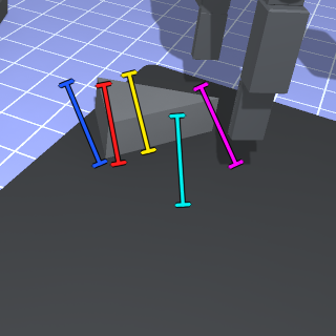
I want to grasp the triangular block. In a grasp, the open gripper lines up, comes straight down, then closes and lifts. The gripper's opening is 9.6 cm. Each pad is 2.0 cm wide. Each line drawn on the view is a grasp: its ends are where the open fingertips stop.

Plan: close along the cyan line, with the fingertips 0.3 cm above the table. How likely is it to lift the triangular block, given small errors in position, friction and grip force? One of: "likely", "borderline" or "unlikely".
likely
